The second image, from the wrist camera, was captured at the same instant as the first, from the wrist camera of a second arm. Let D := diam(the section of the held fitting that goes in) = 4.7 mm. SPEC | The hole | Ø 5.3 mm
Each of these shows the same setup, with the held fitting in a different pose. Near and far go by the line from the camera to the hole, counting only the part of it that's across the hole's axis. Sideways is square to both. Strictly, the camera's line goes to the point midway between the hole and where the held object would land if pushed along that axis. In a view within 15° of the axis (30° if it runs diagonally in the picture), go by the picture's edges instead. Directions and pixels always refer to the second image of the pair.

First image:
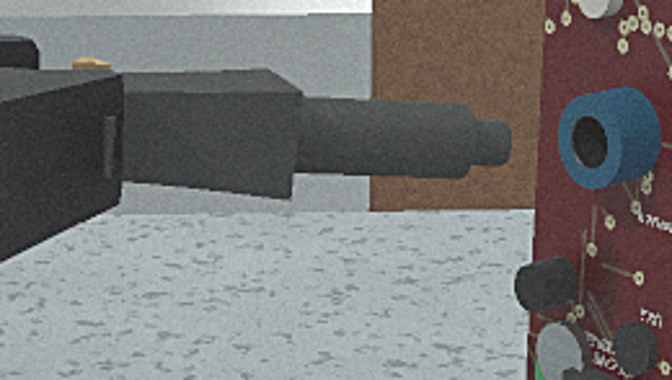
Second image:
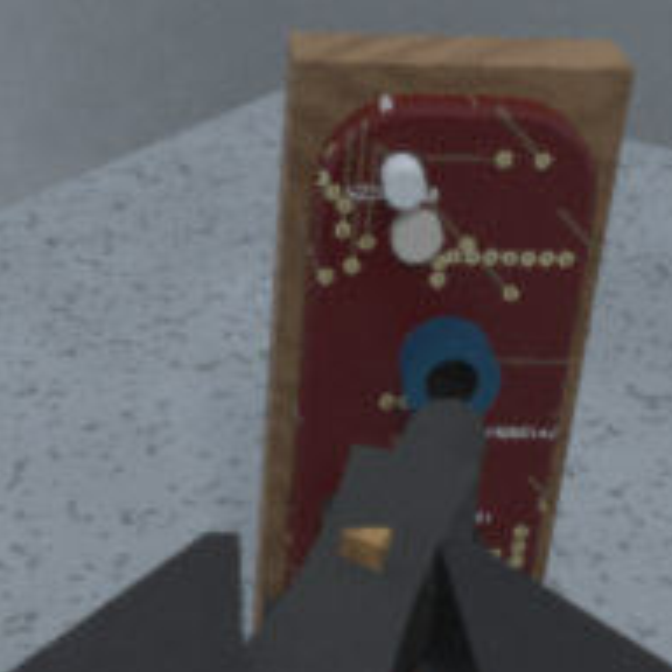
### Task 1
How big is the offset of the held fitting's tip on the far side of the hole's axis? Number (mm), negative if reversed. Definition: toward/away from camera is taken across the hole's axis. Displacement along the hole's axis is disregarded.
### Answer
-1.9
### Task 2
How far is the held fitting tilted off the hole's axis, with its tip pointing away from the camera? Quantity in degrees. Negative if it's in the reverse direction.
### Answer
14
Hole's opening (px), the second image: x=452, y=384
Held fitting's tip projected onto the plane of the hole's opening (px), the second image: x=439, y=370
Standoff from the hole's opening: 11.1 mm

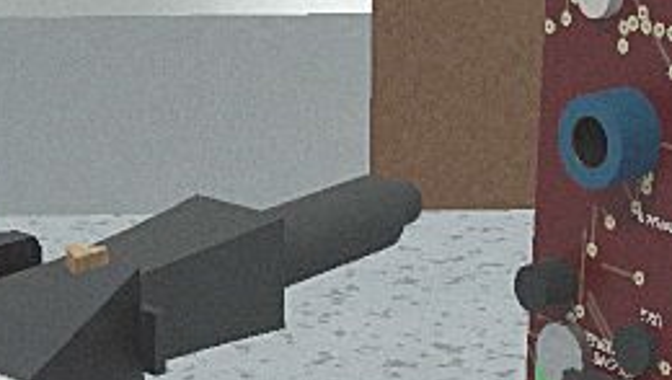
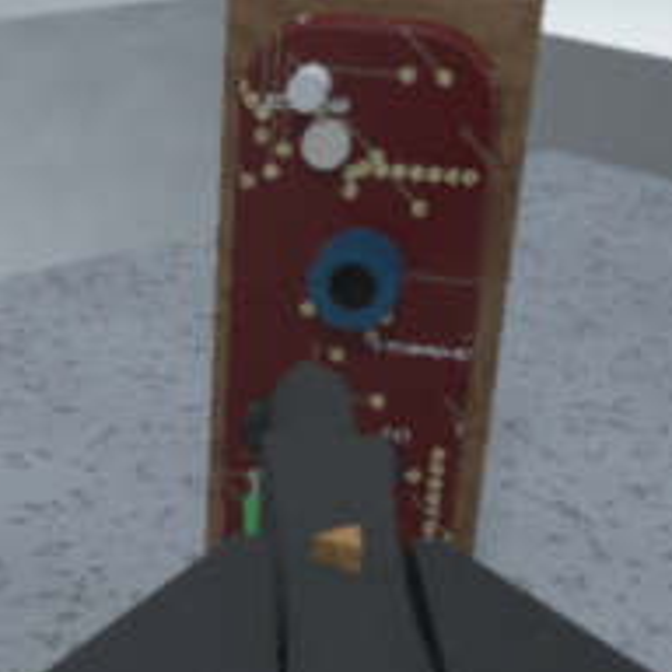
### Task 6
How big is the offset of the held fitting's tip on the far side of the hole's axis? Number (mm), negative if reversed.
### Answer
1.7
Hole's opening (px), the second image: x=352, y=287
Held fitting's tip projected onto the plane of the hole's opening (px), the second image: x=347, y=301
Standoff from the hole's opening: 24.9 mm

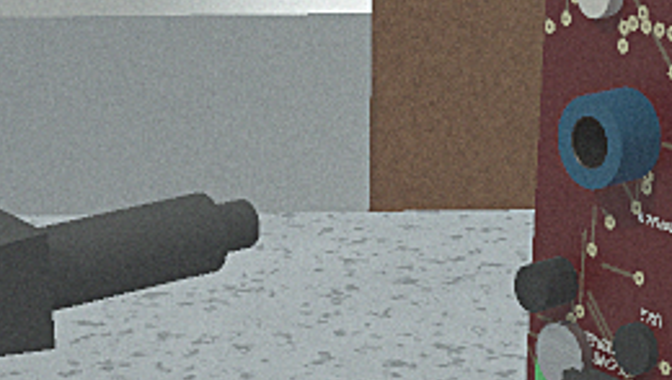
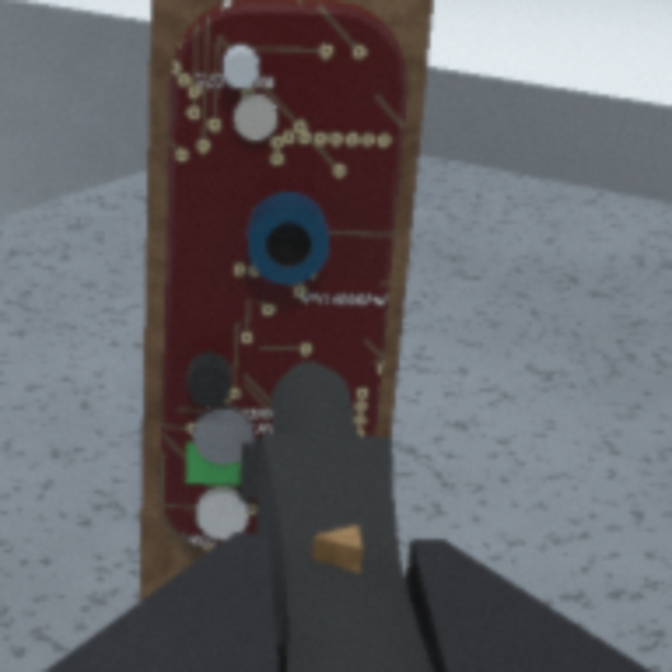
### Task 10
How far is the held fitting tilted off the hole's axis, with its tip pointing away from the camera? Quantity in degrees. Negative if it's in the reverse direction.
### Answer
0
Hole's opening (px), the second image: x=288, y=245
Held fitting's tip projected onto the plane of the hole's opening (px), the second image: x=289, y=245
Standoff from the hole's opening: 44.9 mm

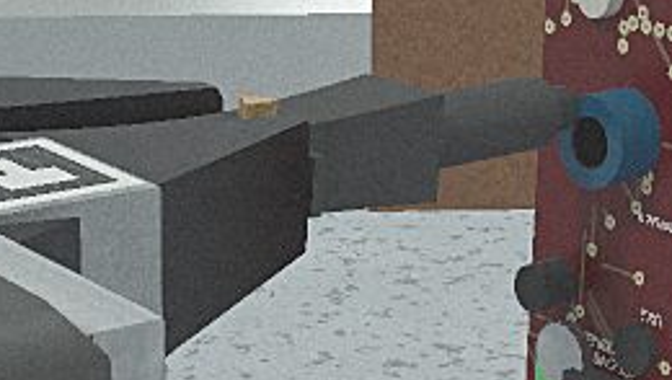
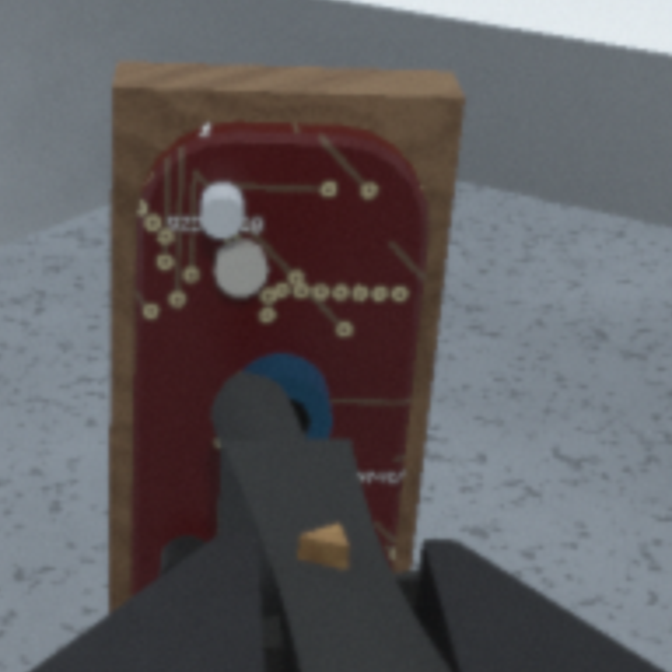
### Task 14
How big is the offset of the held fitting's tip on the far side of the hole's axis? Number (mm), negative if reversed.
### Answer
-3.5
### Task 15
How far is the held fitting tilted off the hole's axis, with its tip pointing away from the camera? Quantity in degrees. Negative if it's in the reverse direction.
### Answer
3
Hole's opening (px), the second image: x=282, y=422
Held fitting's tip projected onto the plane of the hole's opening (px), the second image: x=244, y=392
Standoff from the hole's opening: 0.4 mm

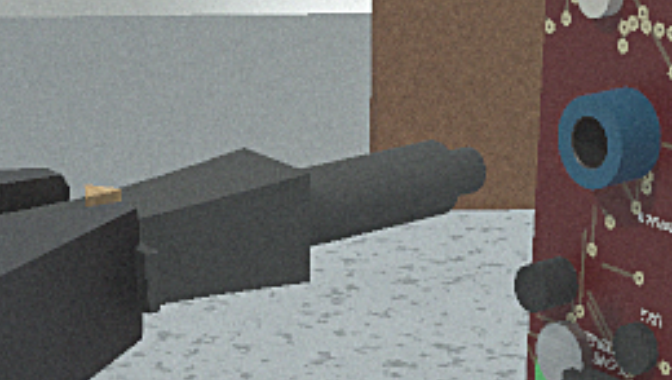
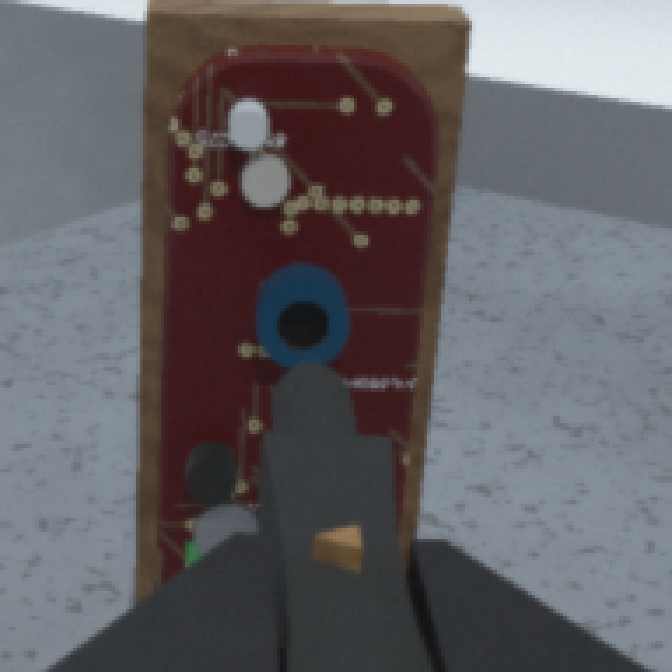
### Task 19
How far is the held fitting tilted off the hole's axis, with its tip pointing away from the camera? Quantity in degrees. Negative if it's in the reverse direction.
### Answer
0
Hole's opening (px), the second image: x=303, y=326
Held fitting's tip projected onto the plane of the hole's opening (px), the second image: x=300, y=326
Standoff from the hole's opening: 16.3 mm
